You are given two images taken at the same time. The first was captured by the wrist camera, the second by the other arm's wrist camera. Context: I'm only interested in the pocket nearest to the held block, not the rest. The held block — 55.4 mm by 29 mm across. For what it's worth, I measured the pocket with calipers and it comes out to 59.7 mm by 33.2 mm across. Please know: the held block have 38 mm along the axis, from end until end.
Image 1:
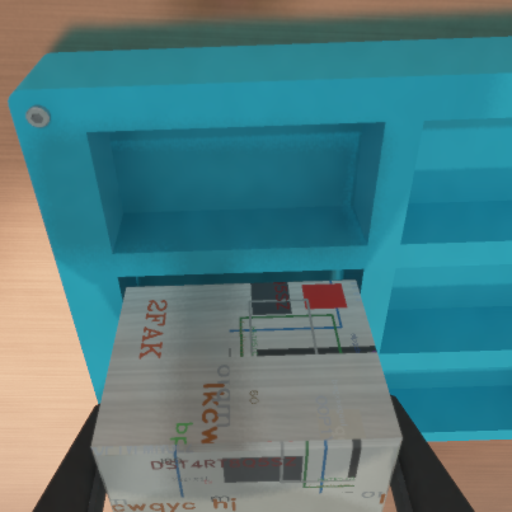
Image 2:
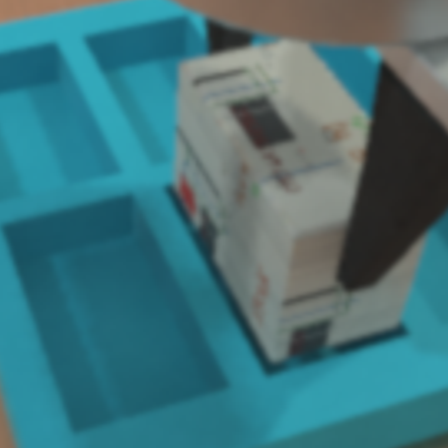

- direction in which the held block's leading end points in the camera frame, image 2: [0.01, 0.71, 0.71]
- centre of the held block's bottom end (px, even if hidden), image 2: (277, 252)
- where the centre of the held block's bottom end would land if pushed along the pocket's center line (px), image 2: (277, 254)
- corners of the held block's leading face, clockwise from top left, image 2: (178, 189), (280, 164), (390, 326), (273, 360)
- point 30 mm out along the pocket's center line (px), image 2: (293, 155)
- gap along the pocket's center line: 0.5 mm
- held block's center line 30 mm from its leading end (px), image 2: (293, 153)
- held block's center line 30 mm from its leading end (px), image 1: (246, 443)
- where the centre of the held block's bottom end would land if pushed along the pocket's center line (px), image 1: (242, 318)
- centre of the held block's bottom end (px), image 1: (242, 320)
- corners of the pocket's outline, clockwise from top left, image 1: (117, 276), (364, 268), (351, 354), (135, 361)
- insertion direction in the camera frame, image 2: [0.01, 0.71, 0.71]
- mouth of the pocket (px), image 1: (242, 318)
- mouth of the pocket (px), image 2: (277, 254)
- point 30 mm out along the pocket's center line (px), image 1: (246, 440)
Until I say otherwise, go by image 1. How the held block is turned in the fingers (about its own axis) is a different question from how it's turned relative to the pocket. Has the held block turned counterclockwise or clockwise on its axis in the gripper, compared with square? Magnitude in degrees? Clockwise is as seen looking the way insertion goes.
0 deg
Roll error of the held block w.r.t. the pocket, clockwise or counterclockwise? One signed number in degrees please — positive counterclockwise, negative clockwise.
0
